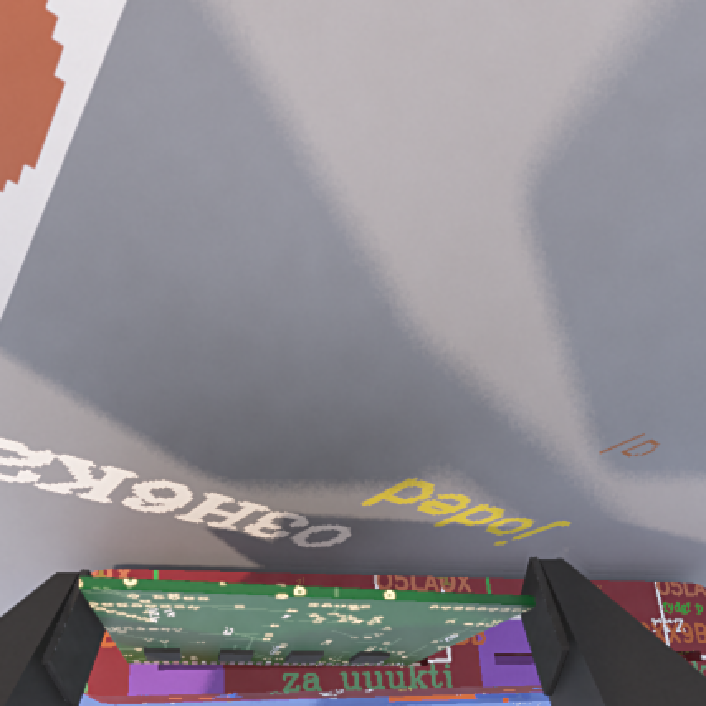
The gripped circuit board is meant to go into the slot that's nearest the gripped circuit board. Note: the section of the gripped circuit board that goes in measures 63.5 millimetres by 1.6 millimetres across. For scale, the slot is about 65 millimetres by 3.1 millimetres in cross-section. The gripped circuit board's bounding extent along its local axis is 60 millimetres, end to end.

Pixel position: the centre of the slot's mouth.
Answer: (300, 661)
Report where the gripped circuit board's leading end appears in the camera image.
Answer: (274, 661)
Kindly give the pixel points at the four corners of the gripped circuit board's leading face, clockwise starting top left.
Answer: (134, 656), (401, 660), (401, 666), (133, 663)
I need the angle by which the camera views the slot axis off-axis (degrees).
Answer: 13
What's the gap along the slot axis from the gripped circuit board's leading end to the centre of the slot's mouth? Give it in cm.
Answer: Hard to tell when looking along the axis: roughly 0.00 to 1.20 cm. A side view would settle it.
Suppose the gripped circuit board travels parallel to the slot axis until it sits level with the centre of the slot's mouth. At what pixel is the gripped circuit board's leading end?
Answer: (272, 664)
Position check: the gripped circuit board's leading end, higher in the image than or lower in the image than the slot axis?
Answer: Lower
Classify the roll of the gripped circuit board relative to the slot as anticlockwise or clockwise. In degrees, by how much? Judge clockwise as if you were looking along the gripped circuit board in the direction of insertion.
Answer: 1° clockwise
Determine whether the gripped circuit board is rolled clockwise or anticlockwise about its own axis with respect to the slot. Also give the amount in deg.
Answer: 1° clockwise
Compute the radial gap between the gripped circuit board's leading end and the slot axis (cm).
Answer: 0.68
